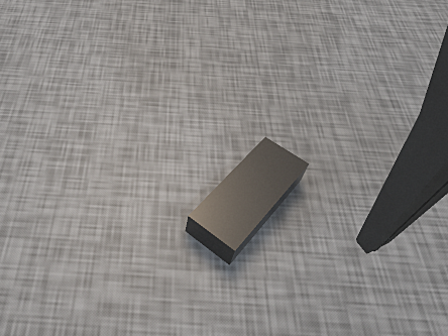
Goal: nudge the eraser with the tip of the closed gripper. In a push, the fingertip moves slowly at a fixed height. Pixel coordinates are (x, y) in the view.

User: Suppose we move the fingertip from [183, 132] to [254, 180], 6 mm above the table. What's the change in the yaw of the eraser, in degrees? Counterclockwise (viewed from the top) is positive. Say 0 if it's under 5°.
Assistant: -19

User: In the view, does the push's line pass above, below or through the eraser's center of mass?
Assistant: Above it

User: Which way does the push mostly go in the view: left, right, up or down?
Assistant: right
